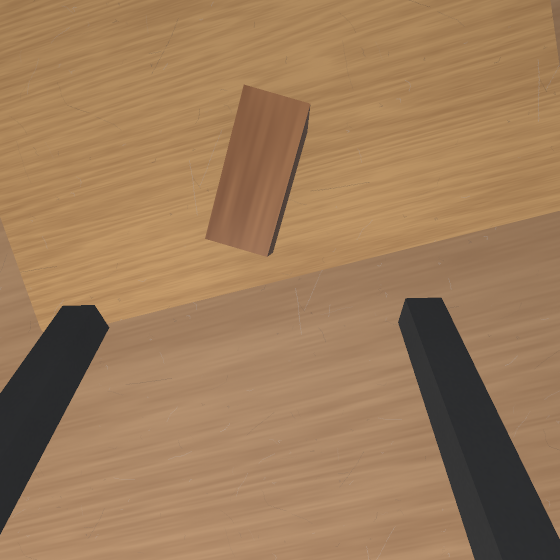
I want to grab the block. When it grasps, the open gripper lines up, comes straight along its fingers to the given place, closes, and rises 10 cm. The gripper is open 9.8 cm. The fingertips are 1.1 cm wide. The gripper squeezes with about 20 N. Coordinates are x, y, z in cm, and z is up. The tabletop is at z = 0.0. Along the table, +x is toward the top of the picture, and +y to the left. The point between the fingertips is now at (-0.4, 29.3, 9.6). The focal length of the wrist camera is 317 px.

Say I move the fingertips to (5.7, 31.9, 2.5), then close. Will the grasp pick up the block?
Yes.

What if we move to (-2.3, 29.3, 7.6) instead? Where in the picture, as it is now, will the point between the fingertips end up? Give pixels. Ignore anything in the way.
(256, 347)

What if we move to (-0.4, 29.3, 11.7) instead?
(236, 330)
